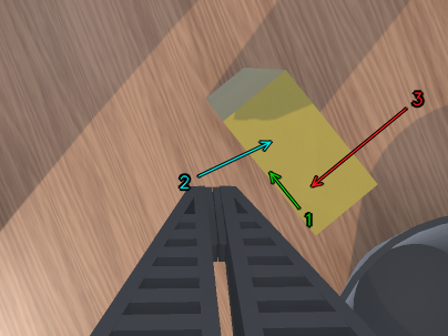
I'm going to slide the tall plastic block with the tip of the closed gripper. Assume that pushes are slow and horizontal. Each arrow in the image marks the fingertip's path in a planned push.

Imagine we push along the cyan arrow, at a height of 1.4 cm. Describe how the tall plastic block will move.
It slides, and turns counterclockwise by about 40° (seen from above).
